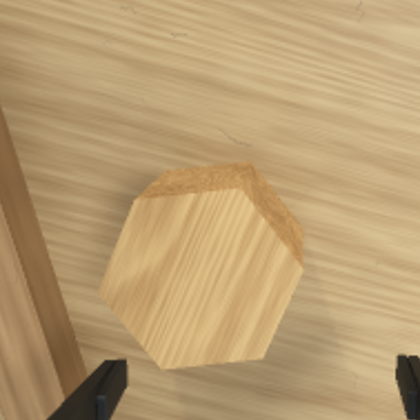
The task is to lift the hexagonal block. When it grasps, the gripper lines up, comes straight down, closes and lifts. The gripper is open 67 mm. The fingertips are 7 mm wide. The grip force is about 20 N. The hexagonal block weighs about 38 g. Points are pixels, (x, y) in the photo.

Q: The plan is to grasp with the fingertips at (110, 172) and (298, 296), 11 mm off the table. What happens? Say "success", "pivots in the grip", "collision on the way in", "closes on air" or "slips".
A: success
